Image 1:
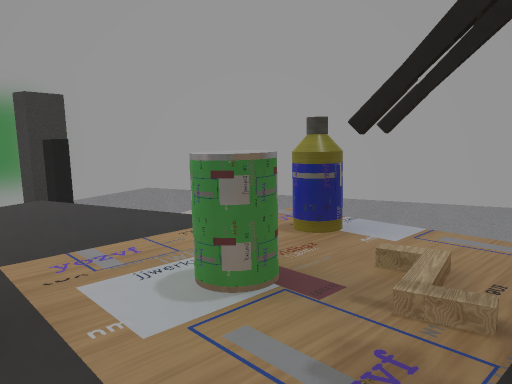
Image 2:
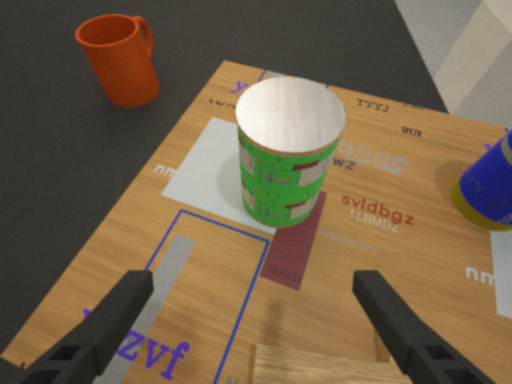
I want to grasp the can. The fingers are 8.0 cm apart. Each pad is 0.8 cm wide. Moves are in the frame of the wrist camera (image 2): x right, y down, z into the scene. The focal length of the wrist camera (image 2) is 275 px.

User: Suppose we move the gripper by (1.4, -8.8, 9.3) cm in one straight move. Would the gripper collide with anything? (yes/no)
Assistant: yes

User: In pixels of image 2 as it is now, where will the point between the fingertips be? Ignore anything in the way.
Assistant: (272, 121)
